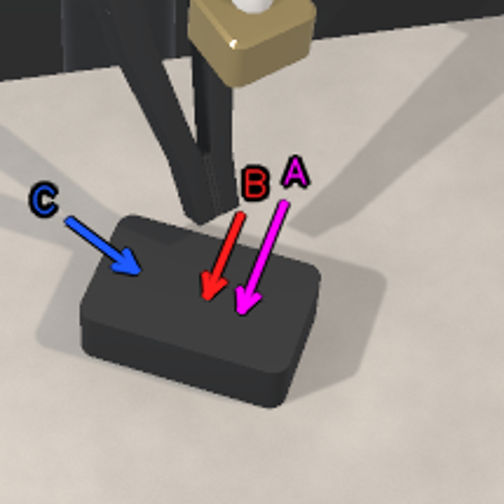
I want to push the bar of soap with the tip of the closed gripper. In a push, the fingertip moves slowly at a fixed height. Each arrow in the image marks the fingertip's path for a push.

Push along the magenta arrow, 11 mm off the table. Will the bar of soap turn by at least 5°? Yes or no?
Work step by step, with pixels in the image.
The push goes from [284, 203] to [241, 310].
In the image, it goes mostly down.
The center of mass is at [200, 310].
The push's line passes right of the center of mass.
Pushing down, right of the center of mass, turns it clockwise.
Answer: Yes
